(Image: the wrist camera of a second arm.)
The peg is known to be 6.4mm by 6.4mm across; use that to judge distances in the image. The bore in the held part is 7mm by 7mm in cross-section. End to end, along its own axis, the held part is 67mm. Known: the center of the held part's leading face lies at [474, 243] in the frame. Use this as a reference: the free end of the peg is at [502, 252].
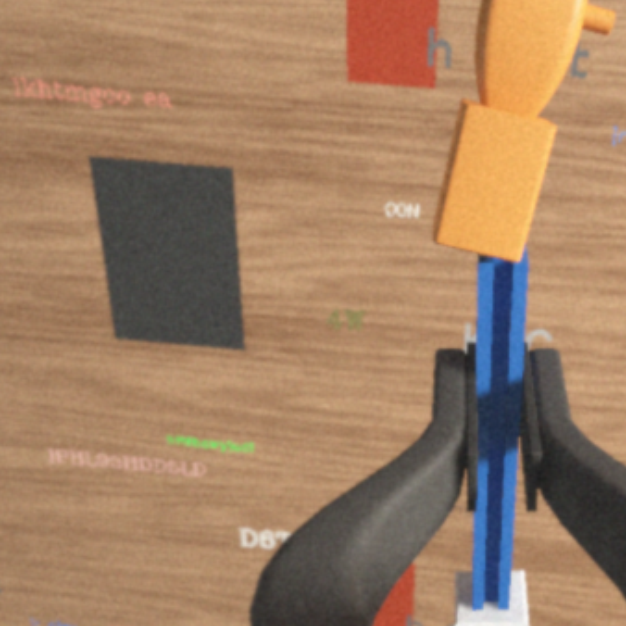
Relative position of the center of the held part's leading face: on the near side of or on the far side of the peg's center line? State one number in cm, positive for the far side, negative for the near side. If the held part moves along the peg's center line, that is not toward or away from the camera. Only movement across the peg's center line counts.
-0.3

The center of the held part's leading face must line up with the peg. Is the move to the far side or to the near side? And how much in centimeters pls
far side, 0.3 cm

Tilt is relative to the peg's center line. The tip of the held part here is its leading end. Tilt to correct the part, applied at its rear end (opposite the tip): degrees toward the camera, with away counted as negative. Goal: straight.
12°

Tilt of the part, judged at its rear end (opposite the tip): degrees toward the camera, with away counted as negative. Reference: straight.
-12°

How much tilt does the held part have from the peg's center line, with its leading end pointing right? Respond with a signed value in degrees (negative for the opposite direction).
-13

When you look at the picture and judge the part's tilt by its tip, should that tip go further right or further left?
The tip should go further right.

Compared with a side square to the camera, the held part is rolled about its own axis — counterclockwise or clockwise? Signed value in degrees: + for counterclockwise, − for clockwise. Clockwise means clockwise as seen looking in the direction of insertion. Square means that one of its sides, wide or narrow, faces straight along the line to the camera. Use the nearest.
6

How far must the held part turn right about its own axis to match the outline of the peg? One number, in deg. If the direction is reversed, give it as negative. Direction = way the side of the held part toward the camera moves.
-1

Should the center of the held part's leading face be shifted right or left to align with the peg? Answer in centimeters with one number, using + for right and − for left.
0.4

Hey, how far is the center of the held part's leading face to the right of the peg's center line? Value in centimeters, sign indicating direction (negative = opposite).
-0.4

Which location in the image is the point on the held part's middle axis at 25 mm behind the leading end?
[526, 33]

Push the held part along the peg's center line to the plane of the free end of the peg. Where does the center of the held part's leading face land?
[474, 260]
